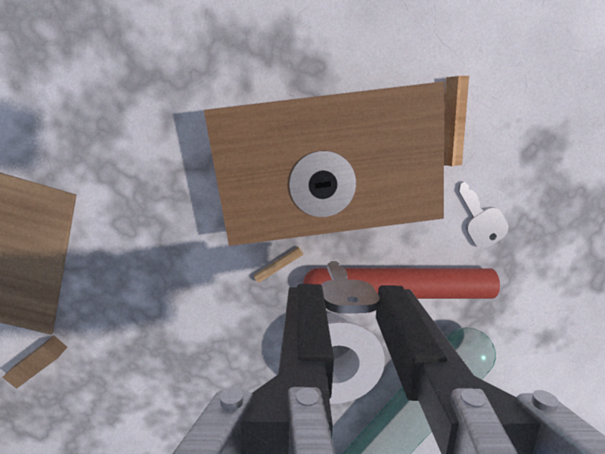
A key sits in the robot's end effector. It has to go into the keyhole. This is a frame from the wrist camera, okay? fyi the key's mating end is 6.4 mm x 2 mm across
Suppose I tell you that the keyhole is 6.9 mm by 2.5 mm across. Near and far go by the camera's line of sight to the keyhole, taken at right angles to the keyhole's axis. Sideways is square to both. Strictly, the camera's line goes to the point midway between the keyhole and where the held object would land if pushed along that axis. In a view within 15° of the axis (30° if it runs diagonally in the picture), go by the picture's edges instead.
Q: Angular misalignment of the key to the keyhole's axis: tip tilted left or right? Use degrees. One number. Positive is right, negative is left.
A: -2

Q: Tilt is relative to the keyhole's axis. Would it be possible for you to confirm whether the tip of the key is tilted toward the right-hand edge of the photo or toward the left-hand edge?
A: It is tilted toward the left-hand edge.

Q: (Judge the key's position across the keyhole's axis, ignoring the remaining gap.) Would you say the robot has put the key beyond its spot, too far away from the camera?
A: Yes

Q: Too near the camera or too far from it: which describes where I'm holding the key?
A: Too far from it.

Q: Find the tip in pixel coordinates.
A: (333, 263)

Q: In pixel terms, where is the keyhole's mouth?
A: (322, 184)

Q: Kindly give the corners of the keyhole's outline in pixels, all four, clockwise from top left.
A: (314, 183), (330, 181), (331, 186), (315, 188)

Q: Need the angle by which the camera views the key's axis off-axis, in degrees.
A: 25 degrees

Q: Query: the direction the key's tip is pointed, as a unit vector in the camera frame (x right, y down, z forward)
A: [-0.10, -0.30, 0.95]

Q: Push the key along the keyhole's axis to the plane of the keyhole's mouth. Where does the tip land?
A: (330, 253)
